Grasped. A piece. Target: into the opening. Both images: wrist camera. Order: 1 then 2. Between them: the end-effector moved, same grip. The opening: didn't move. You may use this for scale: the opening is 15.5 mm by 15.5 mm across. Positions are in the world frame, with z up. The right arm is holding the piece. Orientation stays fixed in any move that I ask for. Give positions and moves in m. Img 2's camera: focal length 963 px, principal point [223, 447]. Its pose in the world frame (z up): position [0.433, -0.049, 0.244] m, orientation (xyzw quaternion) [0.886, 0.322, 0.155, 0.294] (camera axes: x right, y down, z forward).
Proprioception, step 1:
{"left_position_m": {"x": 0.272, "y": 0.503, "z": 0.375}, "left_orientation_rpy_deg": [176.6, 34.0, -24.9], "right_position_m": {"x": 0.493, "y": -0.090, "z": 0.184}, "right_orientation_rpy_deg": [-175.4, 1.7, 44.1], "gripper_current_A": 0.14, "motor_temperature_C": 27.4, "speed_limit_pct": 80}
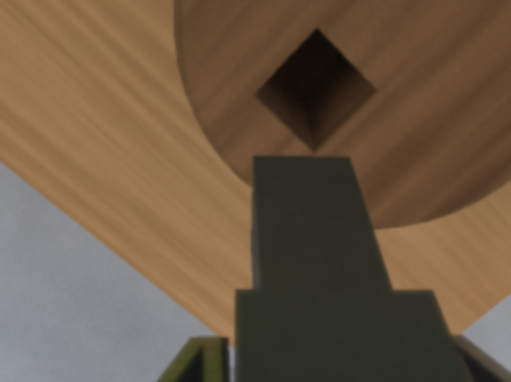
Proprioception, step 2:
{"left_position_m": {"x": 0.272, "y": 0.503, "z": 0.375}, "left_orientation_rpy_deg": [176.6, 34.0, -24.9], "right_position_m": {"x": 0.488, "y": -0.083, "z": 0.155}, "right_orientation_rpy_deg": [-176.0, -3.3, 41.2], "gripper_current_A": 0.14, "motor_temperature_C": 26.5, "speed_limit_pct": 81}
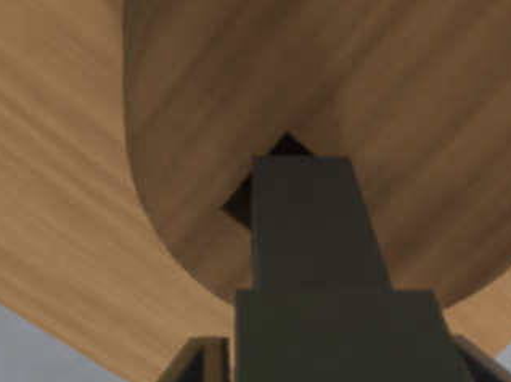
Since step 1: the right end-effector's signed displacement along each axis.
{"x": -0.005, "y": 0.007, "z": -0.029}

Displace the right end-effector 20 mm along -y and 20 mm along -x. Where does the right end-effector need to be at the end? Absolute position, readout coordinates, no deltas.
{"x": 0.468, "y": -0.103, "z": 0.155}
